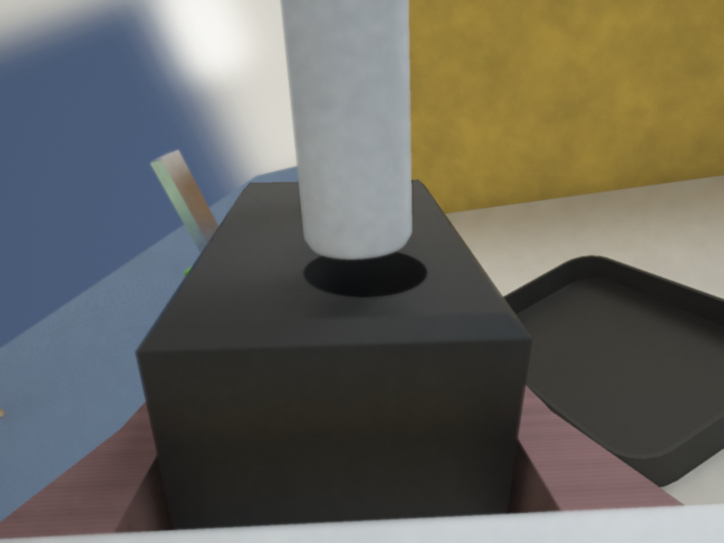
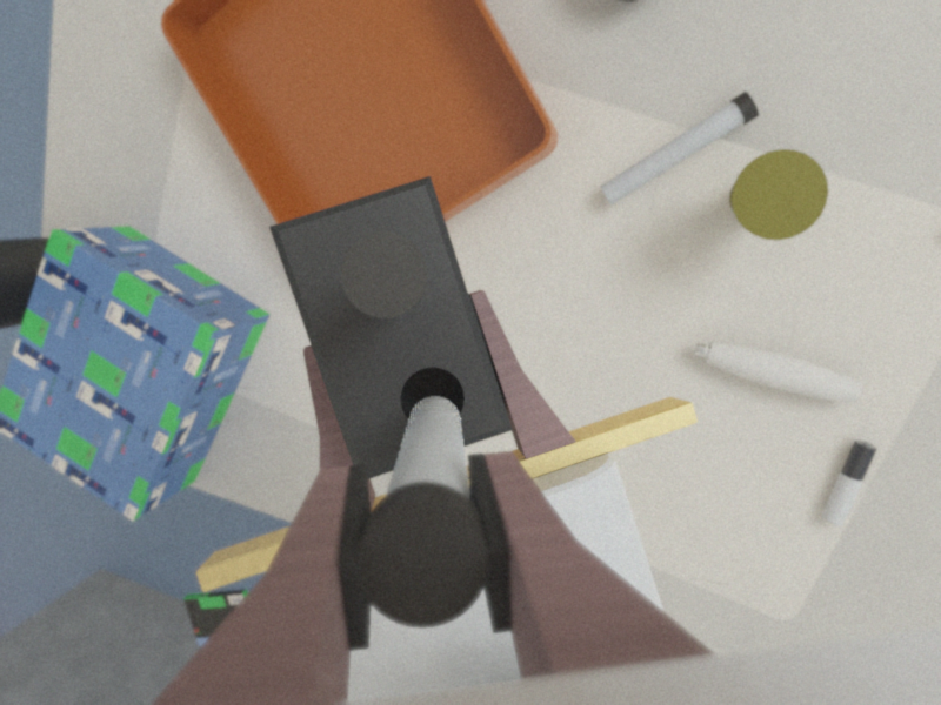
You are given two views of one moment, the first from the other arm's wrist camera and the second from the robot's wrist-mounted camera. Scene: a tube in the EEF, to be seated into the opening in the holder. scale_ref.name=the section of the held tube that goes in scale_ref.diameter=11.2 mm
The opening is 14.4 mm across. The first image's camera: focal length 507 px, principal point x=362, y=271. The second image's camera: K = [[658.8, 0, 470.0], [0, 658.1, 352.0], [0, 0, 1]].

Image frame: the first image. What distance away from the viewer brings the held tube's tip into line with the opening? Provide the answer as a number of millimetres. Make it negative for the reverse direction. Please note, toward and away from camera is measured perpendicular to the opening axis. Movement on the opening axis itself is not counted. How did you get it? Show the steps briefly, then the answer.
Leading end at x=358, y=241, opening at x=365, y=270
Gap along the axis ≈ 5.1 mm
Pushed straight in, it lands at x=358, y=285
Its miss has a component of 14.6 px toward the viewer
Scale that way ≈ 3.6 px/mm
Offset = 14.6 / 3.6 = 4.1 mm
Final answer: +4.1
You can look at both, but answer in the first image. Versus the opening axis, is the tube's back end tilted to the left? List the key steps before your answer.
Leading end at x=358, y=241
10 mm back along its center line: x=352, y=144
If it were straight, that would be at x=357, y=144
The difference has a component of 4.6 px to the left
At about 10.28 px/mm, that's 4.6 / 10.28 = 0.4 mm
Its back end leans asin(0.4 / 10) = 2° that way, so its leading end points to the right
Final answer: Yes
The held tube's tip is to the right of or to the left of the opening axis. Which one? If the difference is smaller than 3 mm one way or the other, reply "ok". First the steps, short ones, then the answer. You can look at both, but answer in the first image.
Leading end at x=358, y=241, opening at x=365, y=270
Gap along the axis ≈ 5.1 mm
Pushed straight in, it lands at x=358, y=285
Its miss has a component of 6.5 px to the left
Scale that way ≈ 8.88 px/mm
Offset = 6.5 / 8.88 = 0.7 mm
Final answer: ok
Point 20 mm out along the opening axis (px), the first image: x=364, y=87
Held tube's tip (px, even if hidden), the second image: x=434, y=421
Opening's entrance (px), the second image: x=432, y=398
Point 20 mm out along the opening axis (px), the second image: x=435, y=414
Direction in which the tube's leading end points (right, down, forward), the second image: [-0.04, -0.08, 1.00]
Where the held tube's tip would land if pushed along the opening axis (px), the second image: x=434, y=416
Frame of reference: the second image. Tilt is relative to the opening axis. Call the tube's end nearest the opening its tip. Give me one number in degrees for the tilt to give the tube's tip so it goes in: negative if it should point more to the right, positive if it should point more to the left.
+3°
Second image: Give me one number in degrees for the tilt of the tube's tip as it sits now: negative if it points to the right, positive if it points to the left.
-3°
